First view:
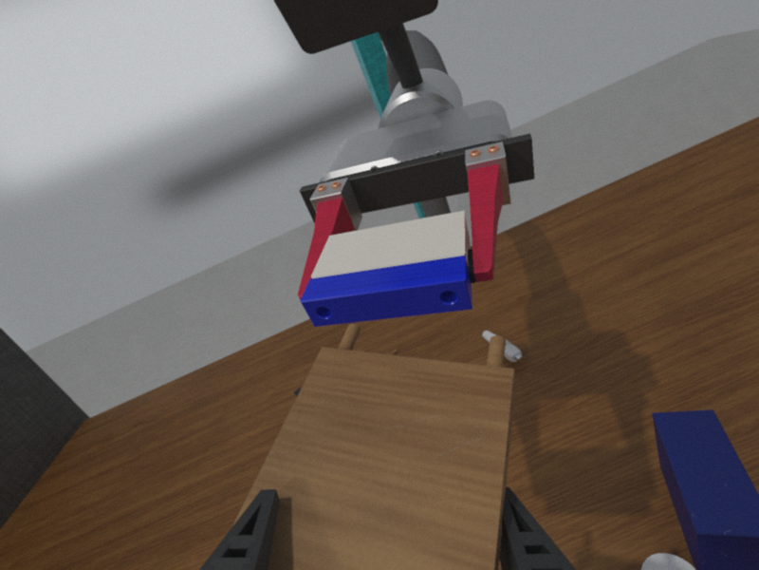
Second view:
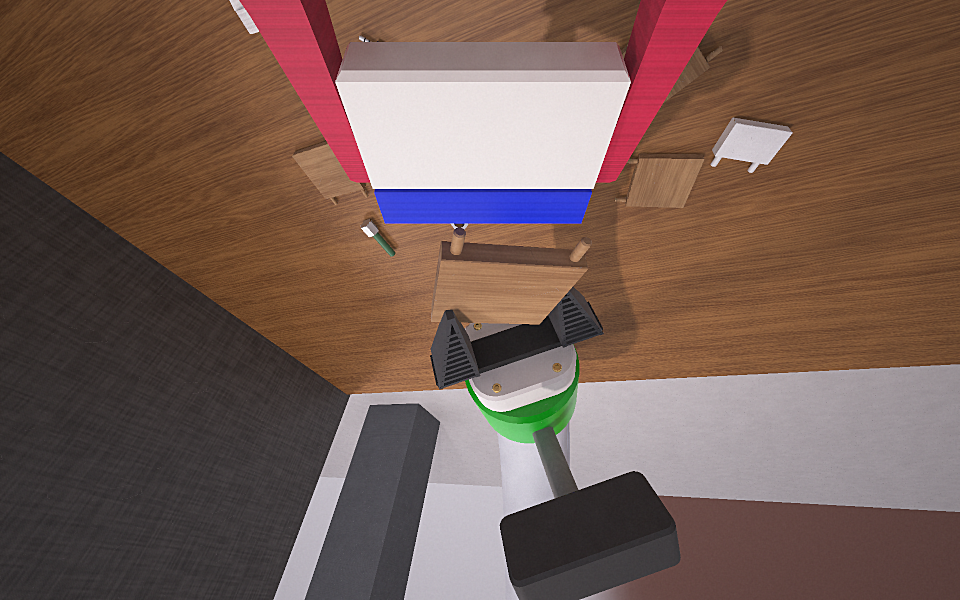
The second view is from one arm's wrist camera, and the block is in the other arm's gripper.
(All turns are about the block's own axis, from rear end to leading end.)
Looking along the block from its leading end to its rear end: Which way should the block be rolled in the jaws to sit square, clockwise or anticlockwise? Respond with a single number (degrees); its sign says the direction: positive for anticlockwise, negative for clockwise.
+15

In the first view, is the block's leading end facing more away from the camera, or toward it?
Away
